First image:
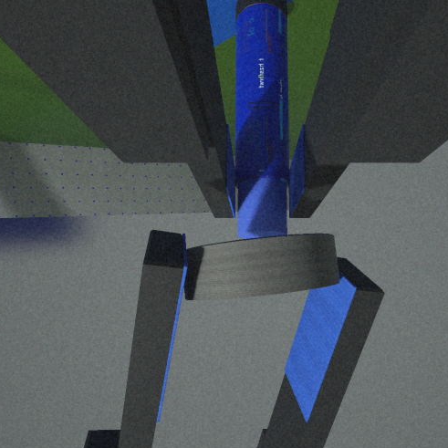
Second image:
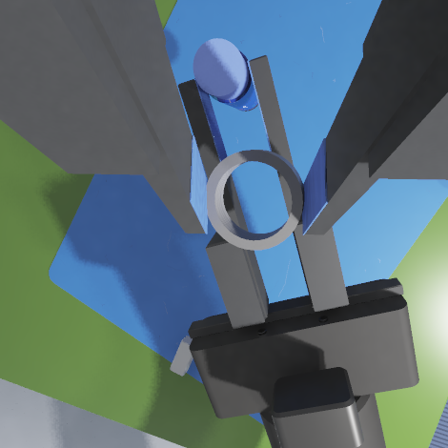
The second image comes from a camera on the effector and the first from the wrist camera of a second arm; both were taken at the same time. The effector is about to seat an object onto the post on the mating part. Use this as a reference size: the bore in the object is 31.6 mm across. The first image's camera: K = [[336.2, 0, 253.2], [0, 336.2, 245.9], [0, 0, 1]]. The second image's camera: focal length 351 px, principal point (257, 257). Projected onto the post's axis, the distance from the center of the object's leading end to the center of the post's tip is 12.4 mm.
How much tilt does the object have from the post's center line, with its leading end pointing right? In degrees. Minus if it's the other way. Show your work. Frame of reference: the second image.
Leading end at (258, 198)
10 mm back along its center line: (253, 201)
If it were straight, that would be at (256, 202)
The difference has a component of 3.1 px left
At about 2.46 px/mm, that's 3.1 / 2.46 = 1.3 mm
Its rear end leans asin(1.3 / 10) = 7° that way, so its leading end points right
Answer: 7
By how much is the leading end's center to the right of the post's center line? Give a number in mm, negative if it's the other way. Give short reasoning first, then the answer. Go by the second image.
Leading end at (258, 198), post at (218, 68)
Gap along the axis ≈ 12.4 mm
Pushed straight on, it lands at (260, 193)
Its miss has a component of 39.7 px right
Scale that way ≈ 2.25 px/mm
Offset = 39.7 / 2.25 = 17.6 mm
Answer: 17.6
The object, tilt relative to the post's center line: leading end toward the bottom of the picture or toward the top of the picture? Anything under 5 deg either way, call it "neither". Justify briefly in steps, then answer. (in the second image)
Leading end at (258, 198)
10 mm back along its center line: (253, 201)
If it were straight, that would be at (256, 202)
The difference has a component of 1.2 px toward the top of the picture
At about 2.45 px/mm, that's 1.2 / 2.45 = 0.5 mm
Its rear end leans asin(0.5 / 10) = 3° that way, so its leading end points toward the bottom of the picture
Answer: neither
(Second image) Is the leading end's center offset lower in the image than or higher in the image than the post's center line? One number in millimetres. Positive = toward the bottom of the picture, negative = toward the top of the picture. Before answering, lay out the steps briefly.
Leading end at (258, 198), post at (218, 68)
Gap along the axis ≈ 12.4 mm
Pushed straight on, it lands at (260, 193)
Its miss has a component of 124.6 px toward the bottom of the picture
Scale that way ≈ 2.4 px/mm
Offset = 124.6 / 2.4 = 51.9 mm
Answer: 51.9
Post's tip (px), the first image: (262, 235)
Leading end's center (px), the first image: (257, 244)
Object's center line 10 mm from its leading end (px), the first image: (261, 281)
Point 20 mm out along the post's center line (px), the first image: (262, 281)
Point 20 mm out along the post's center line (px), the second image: (208, 59)
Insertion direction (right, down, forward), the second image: [0.07, -0.35, 0.94]
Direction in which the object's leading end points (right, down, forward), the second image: [0.20, -0.30, 0.94]
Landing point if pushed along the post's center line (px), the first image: (257, 199)
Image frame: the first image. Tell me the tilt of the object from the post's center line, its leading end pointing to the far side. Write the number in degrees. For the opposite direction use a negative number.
-5
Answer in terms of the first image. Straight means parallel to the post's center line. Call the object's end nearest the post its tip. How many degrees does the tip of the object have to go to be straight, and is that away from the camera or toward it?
5°, away from the camera
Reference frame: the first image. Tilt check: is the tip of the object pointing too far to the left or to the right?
left
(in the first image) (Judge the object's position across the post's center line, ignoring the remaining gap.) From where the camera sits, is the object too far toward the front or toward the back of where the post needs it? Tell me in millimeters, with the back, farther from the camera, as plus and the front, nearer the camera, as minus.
-54.7 mm
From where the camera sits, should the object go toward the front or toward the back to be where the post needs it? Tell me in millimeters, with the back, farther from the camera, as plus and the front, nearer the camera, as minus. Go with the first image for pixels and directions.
+54.7 mm
